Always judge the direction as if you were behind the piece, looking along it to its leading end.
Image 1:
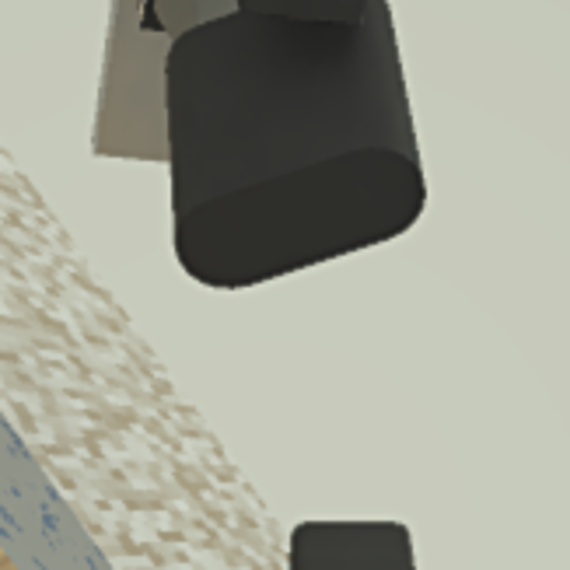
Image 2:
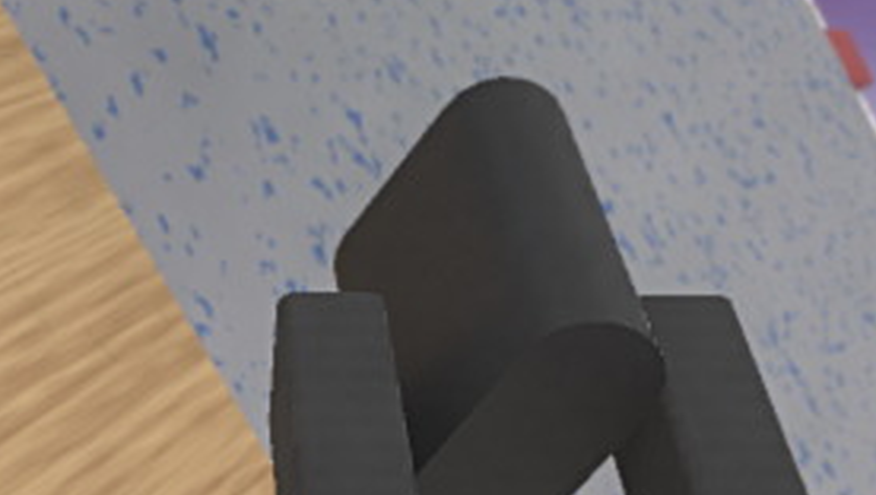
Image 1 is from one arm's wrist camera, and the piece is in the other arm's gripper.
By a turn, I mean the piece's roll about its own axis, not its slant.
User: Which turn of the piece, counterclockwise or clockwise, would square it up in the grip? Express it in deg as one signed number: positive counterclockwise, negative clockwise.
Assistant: 30
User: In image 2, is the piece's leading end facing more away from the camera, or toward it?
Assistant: away
